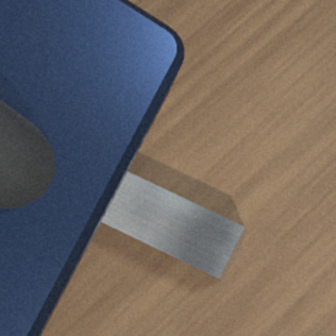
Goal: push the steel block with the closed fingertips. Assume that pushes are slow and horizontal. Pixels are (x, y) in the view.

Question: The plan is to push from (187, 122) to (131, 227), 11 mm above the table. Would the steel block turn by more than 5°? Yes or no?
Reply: Yes
